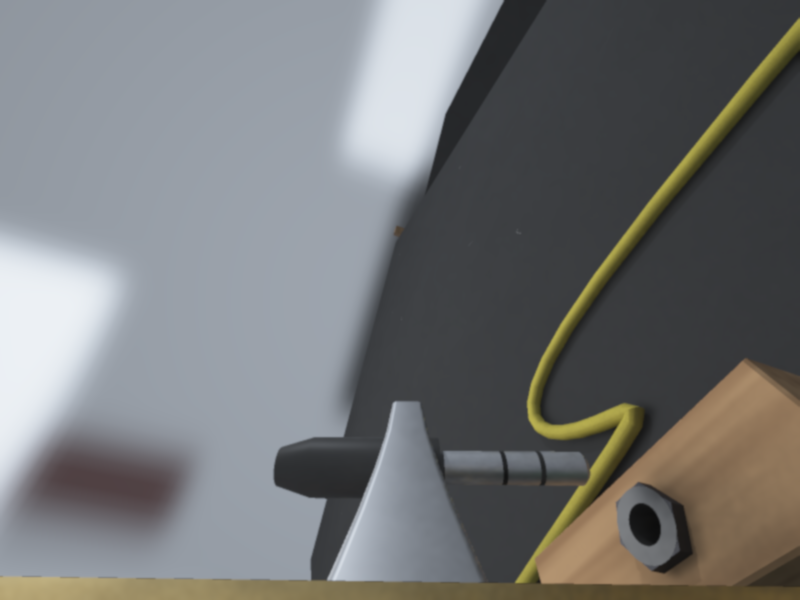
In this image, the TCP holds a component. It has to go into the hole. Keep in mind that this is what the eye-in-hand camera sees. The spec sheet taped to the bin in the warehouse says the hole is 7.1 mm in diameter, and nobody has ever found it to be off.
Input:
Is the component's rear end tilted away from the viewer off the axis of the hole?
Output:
Yes

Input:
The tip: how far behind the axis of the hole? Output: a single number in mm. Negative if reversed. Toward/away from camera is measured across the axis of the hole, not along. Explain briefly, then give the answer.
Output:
Tip at (585, 468), hole at (644, 524)
Gap along the axis ≈ 9.1 mm
Pushed straight in, it lands at (622, 477)
Its miss has a component of 22.7 px away from the viewer
Scale that way ≈ 4.3 px/mm
Offset = 22.7 / 4.3 = 5.3 mm
Final answer: 5.3

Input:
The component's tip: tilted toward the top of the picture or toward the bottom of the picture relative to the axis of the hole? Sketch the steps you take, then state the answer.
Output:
Tip at (585, 468)
50 mm back along its center line: (342, 466)
If it were straight, that would be at (350, 410)
The difference has a component of 58.3 px toward the bottom of the picture
At about 5.53 px/mm, that's 58.3 / 5.53 = 10.5 mm
Its rear end leans asin(10.5 / 50) = 12° that way, so its tip points toward the top of the picture
Final answer: Up
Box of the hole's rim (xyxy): [628, 503, 661, 546]
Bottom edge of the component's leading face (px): (586, 480)
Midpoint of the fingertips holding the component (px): (407, 451)
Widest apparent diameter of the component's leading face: 24 px
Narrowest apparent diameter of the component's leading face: 9 px
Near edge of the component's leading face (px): (590, 469)
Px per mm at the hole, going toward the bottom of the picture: 5.9
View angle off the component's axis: 67°
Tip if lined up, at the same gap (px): (603, 514)
